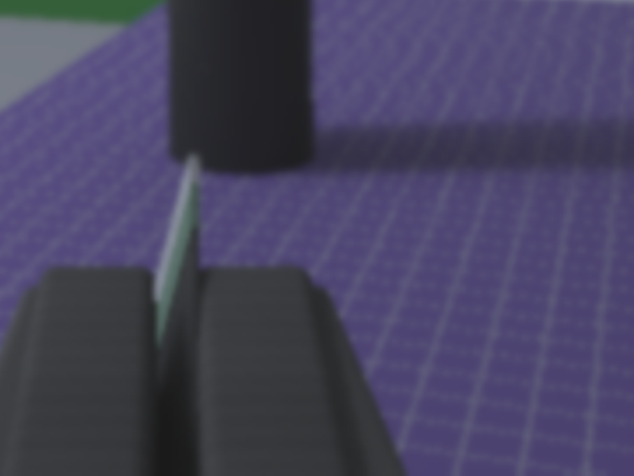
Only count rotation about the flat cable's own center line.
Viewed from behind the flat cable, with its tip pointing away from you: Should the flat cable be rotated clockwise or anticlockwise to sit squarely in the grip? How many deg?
15° anticlockwise
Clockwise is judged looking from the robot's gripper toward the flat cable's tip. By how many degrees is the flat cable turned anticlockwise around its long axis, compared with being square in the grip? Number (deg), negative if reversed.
-15
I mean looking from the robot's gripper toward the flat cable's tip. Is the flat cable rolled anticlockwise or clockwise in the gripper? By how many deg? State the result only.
15° clockwise
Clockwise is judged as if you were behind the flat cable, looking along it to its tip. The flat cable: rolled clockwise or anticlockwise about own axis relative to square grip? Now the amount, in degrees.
15° clockwise
